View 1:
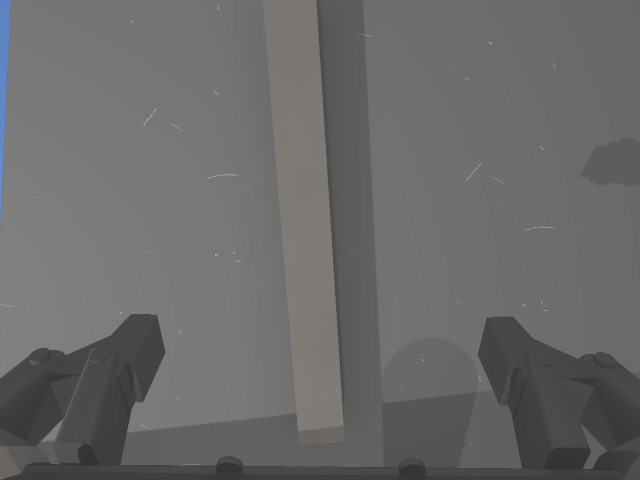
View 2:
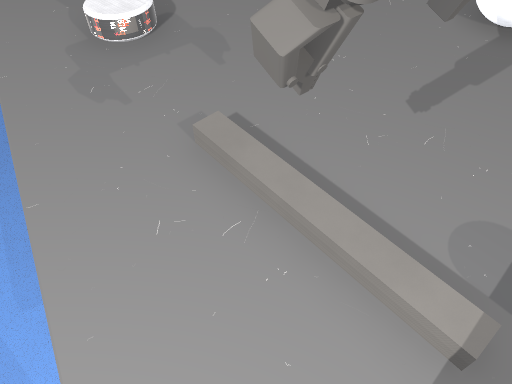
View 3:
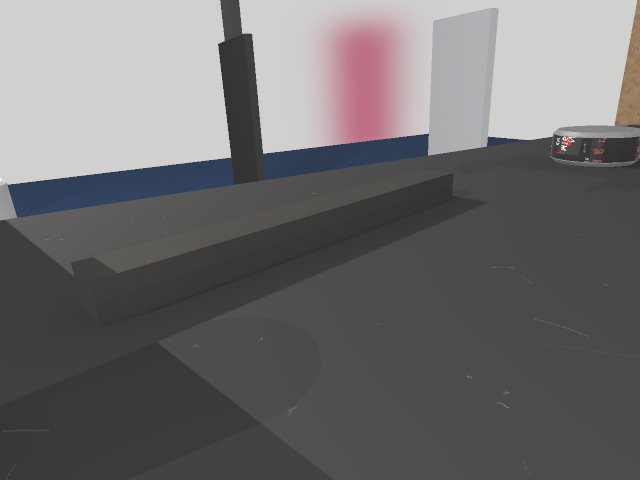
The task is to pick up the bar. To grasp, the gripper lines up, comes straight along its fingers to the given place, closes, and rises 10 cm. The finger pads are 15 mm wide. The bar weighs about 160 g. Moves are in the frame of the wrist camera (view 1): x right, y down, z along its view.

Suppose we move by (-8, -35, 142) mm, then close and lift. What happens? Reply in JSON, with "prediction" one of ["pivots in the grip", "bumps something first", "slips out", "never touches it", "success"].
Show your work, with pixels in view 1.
Open fingertips: (231, 229) and (383, 230)
Their height above the table: 10 mm
Way in: clear.
The fingers overlap it by 16 mm from their tips.
Width at the pads: 30 mm
Once gripped, the pads press on it head-on.
Weight: about 160 g
Center of mass: (307, 232)
The pads can hold that.
Answer: {"prediction": "success"}
